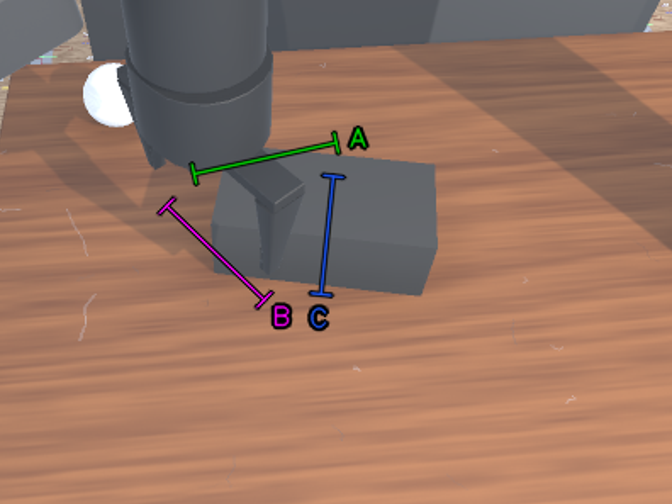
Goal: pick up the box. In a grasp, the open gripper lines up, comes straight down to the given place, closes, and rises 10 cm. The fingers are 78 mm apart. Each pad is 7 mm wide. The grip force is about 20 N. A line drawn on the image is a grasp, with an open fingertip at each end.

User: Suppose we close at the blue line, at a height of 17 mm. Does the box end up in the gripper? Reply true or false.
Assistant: true
